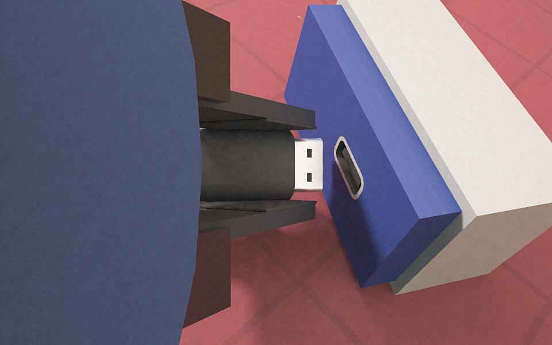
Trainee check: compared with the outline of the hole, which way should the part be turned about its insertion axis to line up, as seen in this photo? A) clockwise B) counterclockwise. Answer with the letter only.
B
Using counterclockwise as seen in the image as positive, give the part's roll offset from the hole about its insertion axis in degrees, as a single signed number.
-37
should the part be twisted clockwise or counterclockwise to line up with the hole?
counterclockwise
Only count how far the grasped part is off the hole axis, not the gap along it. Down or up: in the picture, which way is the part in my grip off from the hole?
up
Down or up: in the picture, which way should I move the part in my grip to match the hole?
down
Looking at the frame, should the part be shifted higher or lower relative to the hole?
Lower
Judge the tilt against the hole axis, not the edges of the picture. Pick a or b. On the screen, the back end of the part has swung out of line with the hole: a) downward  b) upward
b
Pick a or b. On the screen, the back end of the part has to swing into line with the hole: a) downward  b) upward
a
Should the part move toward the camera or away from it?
toward
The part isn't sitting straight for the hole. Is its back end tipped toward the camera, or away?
Away
